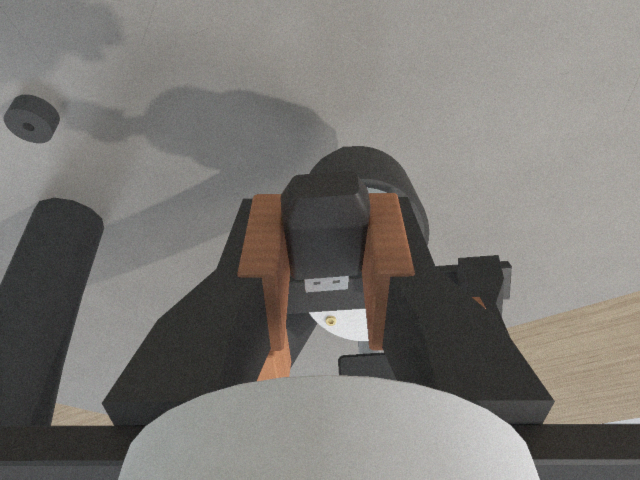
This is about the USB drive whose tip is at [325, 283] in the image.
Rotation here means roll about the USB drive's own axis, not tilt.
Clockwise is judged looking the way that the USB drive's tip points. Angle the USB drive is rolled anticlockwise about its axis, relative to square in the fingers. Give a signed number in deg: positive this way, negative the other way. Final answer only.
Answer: 5
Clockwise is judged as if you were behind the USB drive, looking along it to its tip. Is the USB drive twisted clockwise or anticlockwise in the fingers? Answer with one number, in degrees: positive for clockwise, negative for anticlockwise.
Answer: -5
